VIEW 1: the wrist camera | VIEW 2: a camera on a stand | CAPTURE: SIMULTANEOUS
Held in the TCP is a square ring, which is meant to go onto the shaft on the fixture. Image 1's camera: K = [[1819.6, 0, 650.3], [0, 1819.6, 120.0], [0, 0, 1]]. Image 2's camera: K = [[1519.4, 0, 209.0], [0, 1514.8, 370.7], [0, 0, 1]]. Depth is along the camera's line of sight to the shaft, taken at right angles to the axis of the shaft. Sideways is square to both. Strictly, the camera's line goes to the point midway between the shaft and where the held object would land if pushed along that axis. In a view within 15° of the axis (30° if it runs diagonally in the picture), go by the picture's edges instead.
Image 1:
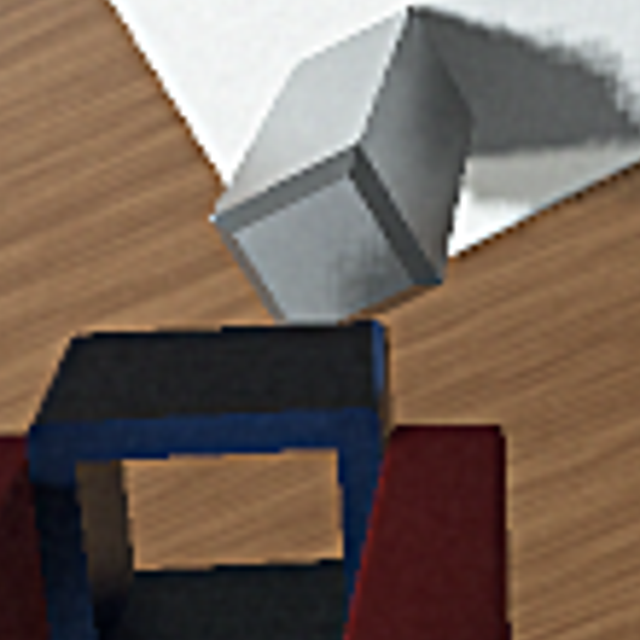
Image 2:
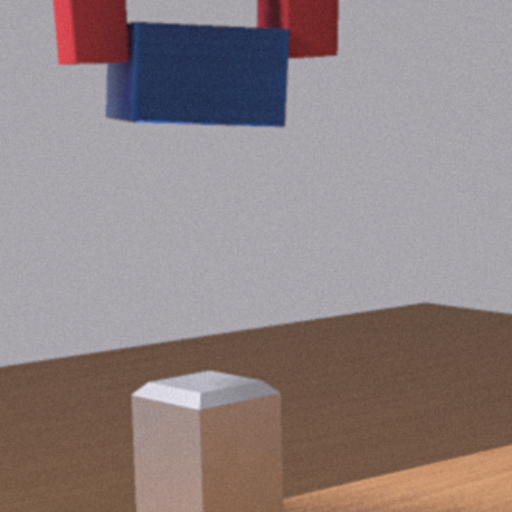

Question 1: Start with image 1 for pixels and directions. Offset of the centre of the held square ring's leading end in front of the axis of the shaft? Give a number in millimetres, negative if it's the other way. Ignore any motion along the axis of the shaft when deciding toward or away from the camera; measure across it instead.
-0.7
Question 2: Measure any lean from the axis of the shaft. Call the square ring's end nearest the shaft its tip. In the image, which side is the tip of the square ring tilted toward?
Left
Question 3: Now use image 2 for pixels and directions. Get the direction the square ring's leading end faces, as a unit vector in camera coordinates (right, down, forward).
[-0.04, 0.98, 0.19]
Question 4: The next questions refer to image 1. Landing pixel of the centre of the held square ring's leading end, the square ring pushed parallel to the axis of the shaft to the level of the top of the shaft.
(315, 263)
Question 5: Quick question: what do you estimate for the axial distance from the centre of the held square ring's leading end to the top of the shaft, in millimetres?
40.5 mm
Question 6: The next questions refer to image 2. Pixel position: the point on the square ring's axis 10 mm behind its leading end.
(194, 55)
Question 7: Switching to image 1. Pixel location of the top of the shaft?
(324, 259)
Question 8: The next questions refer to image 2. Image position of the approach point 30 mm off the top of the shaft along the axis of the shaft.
(199, 191)
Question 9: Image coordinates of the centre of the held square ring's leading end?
(192, 122)
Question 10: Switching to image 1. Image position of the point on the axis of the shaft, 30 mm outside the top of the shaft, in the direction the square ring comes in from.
(273, 397)
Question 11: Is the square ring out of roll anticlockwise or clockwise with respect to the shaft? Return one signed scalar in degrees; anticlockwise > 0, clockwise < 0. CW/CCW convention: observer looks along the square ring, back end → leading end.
-26.9
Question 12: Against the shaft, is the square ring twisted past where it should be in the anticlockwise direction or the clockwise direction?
clockwise
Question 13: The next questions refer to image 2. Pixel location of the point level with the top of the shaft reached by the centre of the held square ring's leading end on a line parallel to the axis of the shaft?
(200, 382)
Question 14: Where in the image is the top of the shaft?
(205, 381)
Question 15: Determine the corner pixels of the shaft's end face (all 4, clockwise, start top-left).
(148, 382), (209, 370), (262, 380), (200, 393)
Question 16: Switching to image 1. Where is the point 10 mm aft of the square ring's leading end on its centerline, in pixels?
(224, 535)
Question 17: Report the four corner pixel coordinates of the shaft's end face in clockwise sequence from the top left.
(233, 233), (348, 175), (413, 284), (300, 340)
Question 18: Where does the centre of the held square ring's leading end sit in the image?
(240, 465)
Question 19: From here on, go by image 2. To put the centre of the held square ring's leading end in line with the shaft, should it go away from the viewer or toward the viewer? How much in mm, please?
Away, 0.6 mm
